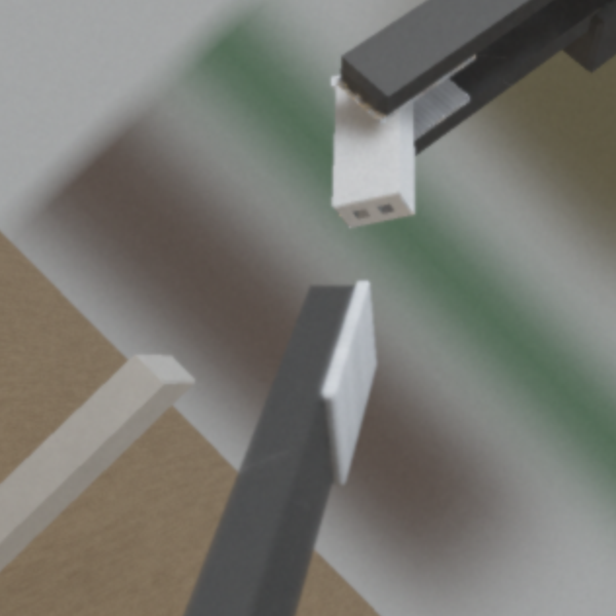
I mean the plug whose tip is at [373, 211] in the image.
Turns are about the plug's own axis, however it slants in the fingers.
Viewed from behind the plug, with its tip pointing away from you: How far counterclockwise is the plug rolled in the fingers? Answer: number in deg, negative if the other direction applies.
-24

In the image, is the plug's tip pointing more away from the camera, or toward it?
Toward

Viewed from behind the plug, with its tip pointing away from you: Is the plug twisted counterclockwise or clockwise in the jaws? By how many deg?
24° clockwise

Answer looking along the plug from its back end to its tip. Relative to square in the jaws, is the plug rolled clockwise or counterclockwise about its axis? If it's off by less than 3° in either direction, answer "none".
Clockwise

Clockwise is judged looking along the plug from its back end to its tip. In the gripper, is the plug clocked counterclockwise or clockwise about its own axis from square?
Clockwise
